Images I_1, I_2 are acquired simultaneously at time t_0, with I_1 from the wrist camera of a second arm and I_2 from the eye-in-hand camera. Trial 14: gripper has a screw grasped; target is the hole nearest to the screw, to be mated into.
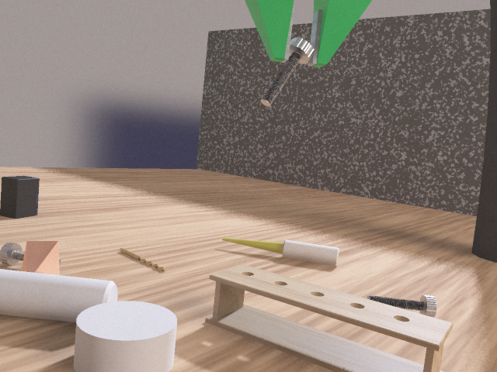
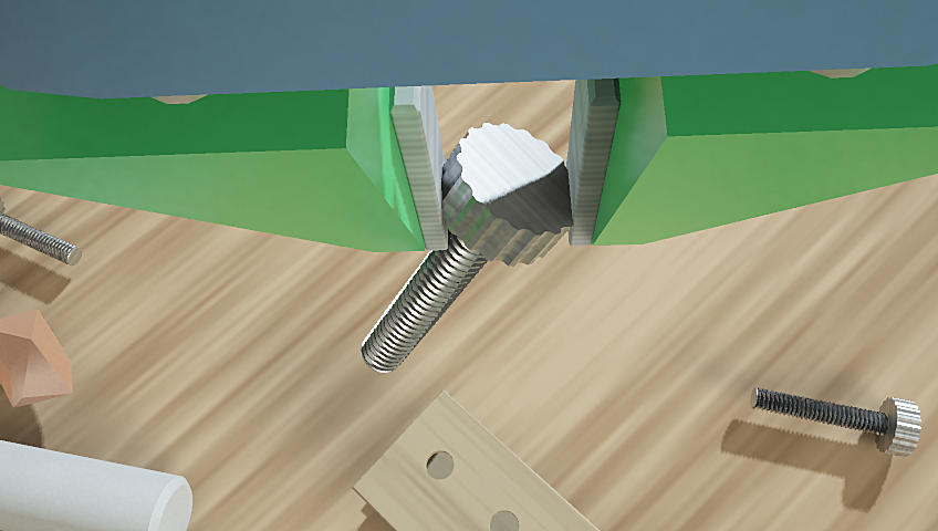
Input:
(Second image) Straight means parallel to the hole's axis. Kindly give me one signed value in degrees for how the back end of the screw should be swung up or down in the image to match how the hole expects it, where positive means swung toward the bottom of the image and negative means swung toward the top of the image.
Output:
+13°
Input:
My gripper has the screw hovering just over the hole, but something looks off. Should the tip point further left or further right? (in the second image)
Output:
Further right.
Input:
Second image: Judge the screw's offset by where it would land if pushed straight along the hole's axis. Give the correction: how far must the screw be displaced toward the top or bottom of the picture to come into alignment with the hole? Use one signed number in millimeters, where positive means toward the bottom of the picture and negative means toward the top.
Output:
+1.3 mm
